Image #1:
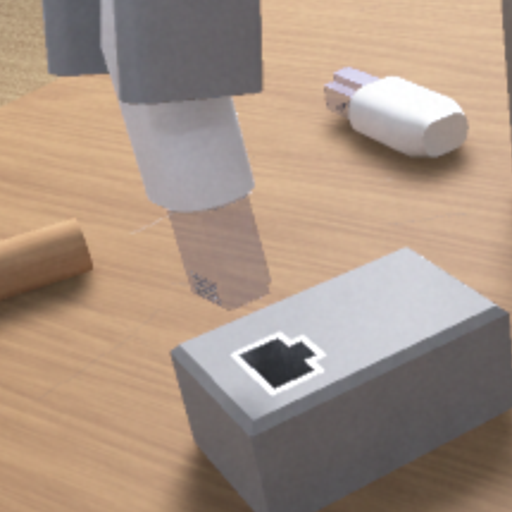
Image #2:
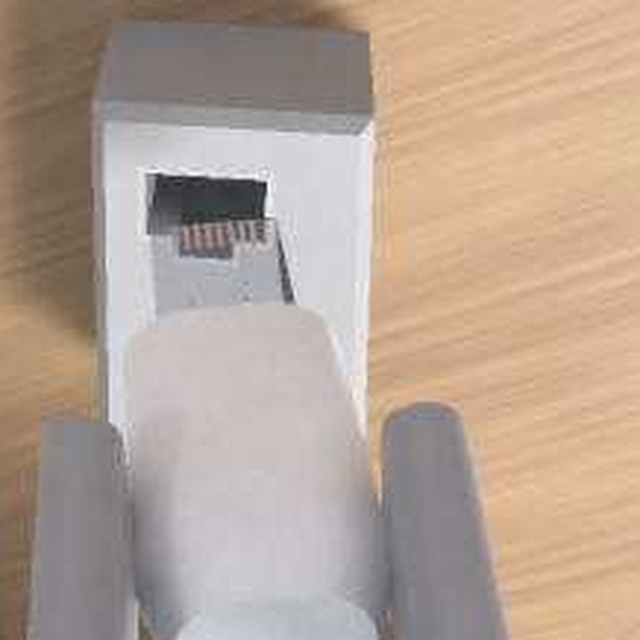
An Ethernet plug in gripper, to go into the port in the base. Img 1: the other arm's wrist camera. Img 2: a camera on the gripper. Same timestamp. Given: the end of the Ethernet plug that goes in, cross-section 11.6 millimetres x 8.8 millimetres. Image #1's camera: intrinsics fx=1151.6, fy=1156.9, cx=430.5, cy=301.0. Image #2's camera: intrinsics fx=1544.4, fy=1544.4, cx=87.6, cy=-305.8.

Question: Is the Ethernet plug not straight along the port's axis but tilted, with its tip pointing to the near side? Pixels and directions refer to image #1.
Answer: yes

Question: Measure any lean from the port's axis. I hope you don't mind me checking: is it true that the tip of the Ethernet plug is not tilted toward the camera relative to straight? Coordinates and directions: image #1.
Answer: No

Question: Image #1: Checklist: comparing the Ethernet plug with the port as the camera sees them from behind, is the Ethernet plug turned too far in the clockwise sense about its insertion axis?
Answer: No

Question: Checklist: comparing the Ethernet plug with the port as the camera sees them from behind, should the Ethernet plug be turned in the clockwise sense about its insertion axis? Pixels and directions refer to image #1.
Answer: Yes
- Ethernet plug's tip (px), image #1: (230, 294)
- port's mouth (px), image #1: (276, 362)
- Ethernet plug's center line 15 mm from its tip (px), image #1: (202, 195)
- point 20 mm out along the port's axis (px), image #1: (251, 244)
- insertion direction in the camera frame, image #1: [0.11, 0.84, 0.53]
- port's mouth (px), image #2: (205, 207)
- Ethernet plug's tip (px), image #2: (214, 252)
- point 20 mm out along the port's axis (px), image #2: (189, 338)
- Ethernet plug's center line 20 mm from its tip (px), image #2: (238, 406)
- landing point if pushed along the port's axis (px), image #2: (222, 174)
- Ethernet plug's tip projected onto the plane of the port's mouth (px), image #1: (247, 368)
